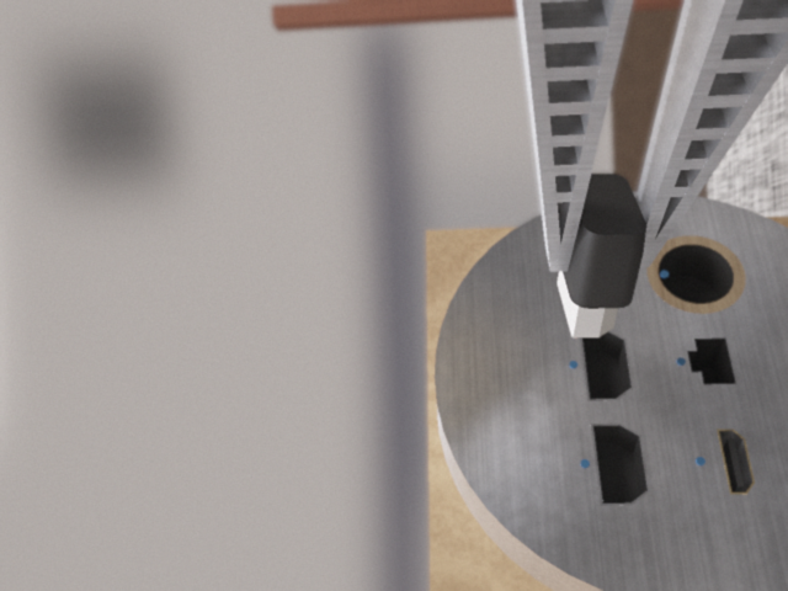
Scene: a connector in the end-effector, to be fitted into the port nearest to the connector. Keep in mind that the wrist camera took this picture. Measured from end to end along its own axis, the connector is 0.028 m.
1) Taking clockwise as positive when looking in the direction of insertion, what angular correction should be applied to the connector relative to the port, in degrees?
3.3°
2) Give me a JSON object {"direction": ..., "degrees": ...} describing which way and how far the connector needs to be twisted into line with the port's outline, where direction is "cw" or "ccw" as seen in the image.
{"direction": "cw", "degrees": 3.3}
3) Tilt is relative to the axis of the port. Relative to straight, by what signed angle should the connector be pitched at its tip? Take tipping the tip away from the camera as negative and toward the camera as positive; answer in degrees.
-16.1°
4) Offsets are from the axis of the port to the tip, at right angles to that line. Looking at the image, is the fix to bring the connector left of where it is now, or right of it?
The fix is to bring it right.
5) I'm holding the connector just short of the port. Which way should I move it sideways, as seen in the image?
Right.
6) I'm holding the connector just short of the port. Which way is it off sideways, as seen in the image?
Left.
